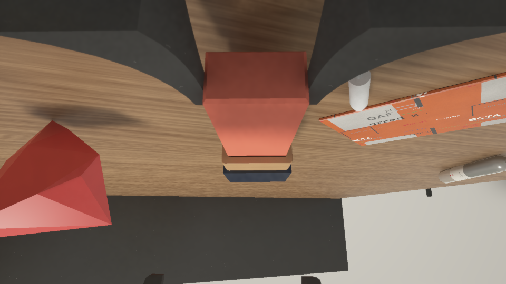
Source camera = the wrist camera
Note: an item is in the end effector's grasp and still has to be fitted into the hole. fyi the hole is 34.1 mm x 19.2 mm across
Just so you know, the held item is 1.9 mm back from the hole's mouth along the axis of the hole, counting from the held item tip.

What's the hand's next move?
It's lined up and straight, so guide it straight in.
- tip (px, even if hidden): (256, 140)
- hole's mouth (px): (256, 141)
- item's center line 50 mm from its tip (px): (256, 107)
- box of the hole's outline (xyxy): [228, 126, 285, 157]
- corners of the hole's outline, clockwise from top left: (228, 126), (284, 126), (285, 156), (228, 157)
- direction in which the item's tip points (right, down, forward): [0.02, 0.27, 0.96]
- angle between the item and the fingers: 0.0°
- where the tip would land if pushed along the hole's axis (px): (256, 141)
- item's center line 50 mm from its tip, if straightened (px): (256, 107)
